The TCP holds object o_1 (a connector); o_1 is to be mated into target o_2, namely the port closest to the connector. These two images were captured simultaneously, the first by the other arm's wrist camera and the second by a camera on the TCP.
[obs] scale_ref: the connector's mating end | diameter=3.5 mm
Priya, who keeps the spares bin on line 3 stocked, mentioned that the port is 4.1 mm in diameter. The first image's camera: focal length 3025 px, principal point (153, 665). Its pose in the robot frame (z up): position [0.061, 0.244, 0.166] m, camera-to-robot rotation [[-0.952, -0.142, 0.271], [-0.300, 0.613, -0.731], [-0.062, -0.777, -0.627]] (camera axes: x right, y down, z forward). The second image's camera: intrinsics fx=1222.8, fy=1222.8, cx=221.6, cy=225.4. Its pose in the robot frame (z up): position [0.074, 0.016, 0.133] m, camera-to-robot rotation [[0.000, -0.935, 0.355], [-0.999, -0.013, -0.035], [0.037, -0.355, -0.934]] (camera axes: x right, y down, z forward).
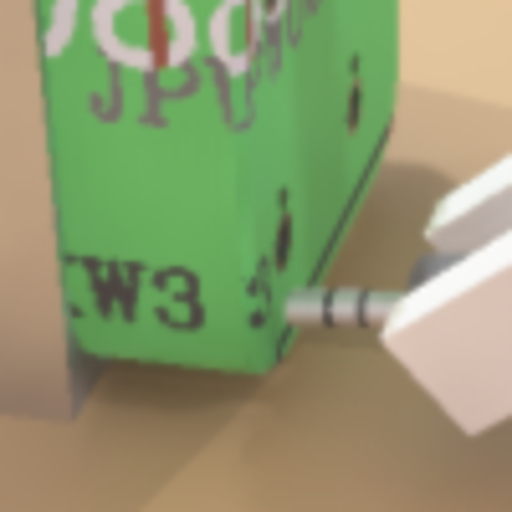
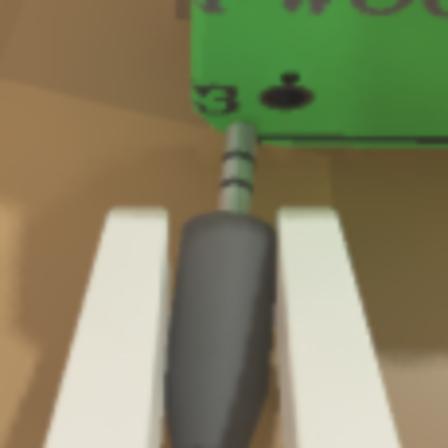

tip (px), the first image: (288, 308)
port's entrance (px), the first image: (283, 242)
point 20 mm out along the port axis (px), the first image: (488, 264)
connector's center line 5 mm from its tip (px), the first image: (337, 309)
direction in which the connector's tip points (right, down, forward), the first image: [-0.89, -0.06, 0.45]
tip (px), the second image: (242, 128)
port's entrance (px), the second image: (286, 97)
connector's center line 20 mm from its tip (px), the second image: (225, 288)
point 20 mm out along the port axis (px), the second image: (290, 274)
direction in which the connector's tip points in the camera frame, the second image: [0.10, -0.85, 0.52]
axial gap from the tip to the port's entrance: 1.7 mm
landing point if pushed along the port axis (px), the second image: (242, 114)
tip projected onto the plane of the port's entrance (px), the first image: (272, 306)

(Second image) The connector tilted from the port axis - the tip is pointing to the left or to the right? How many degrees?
5° right

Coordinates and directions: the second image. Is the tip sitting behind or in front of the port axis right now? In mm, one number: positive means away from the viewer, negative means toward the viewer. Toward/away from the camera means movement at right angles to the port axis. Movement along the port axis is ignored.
4.1

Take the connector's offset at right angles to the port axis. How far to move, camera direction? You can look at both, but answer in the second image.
4.1 mm toward the camera.

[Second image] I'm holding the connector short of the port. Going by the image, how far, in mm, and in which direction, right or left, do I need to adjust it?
4.8 mm, right

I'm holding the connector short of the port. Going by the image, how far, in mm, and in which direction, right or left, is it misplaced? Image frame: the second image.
4.8 mm, left

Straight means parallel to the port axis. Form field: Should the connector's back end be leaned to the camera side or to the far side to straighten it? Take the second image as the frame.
The back end should be leaned 11° to the far side.

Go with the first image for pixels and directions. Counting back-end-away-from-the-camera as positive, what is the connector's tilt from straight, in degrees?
-11 degrees

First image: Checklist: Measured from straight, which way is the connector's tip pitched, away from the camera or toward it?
The tip is pitched 11° away from the camera.
